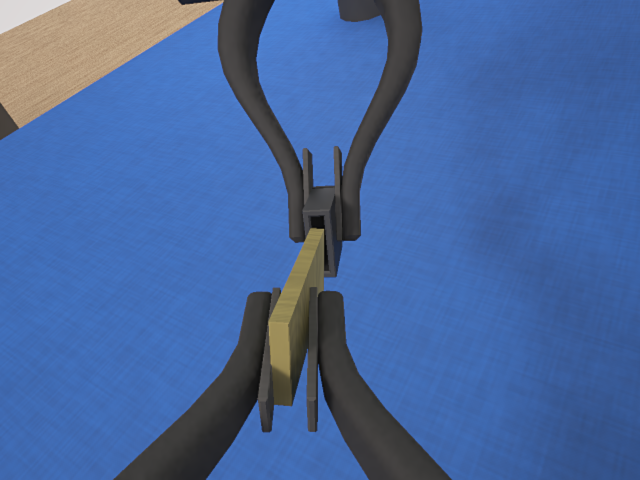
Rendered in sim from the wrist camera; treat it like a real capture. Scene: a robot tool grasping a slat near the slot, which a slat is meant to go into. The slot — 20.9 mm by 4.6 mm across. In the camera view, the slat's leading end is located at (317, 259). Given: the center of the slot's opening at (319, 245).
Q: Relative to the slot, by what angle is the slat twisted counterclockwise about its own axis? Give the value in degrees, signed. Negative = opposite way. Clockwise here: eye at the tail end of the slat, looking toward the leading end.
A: -5
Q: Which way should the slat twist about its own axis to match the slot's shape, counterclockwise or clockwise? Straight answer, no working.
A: counterclockwise
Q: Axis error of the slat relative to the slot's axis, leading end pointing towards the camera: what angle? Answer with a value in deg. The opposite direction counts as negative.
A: -4
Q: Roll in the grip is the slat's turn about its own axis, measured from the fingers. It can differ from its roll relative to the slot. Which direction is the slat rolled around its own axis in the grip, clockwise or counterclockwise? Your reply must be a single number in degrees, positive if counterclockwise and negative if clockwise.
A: 0
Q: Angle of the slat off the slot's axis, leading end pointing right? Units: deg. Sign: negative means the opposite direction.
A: 1
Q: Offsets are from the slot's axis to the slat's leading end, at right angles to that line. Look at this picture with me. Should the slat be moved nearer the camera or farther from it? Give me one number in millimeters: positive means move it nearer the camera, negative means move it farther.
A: -1.8 mm
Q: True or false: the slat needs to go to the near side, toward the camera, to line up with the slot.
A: False
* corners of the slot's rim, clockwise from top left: (310, 217), (323, 216), (329, 271), (316, 272)
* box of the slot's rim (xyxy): [310, 216, 329, 272]
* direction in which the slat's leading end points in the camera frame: [0.13, -0.36, 0.93]
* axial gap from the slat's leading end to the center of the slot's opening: 13.5 mm
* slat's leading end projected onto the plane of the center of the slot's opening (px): (322, 241)
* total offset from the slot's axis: 1.9 mm
